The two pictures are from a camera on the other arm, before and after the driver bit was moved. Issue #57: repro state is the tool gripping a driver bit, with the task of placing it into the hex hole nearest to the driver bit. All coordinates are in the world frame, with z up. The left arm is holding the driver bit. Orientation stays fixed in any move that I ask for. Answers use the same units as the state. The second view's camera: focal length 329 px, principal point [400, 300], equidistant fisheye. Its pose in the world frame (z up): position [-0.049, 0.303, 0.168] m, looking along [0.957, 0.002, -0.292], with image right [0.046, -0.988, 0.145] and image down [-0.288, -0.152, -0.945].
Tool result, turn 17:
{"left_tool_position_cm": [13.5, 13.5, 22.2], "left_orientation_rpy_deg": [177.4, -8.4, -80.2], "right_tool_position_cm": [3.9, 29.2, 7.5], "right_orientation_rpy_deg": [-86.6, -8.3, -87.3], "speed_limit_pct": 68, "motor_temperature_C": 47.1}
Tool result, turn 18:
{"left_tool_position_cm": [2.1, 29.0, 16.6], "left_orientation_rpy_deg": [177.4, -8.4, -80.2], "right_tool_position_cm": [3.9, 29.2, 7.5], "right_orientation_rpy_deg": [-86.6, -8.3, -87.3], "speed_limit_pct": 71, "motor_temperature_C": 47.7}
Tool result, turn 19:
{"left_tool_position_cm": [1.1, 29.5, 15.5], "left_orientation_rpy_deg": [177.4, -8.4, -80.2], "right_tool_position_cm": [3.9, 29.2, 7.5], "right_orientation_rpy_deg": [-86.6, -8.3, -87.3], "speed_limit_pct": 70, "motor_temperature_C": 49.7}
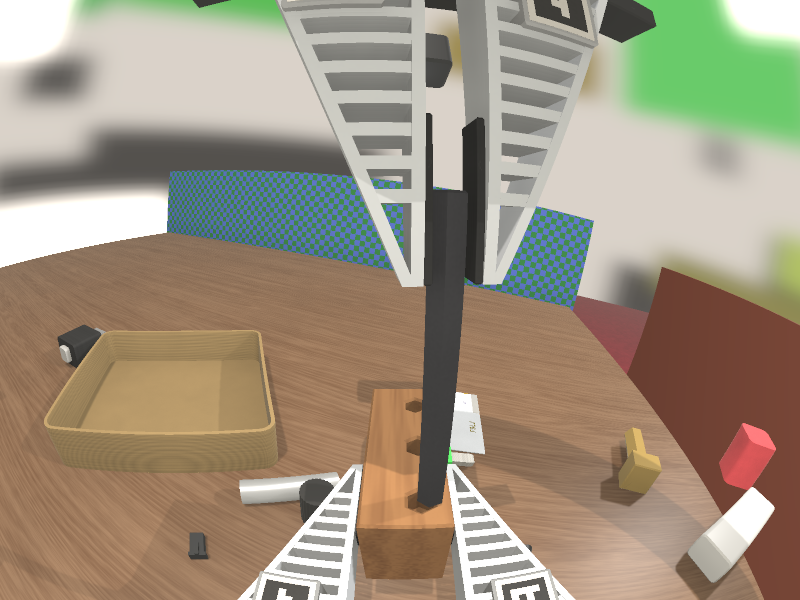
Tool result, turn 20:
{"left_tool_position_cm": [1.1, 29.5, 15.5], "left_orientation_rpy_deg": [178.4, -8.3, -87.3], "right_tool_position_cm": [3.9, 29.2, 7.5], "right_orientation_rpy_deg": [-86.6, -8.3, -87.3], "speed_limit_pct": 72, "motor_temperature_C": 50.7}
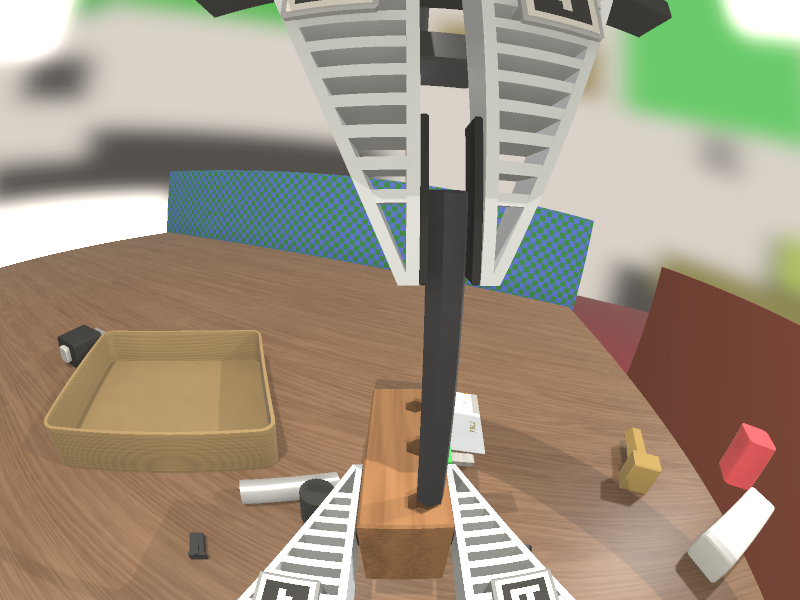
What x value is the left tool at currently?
1.1
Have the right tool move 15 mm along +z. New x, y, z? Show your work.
Now at [3.9, 29.2, 7.5]
Move by [0.0, 0.0, 1.5]
x: 3.9 + 0.0 = 3.9
y: 29.2 + 0.0 = 29.2
z: 7.5 + 1.5 = 9.0
Answer: [3.9, 29.2, 9.0]
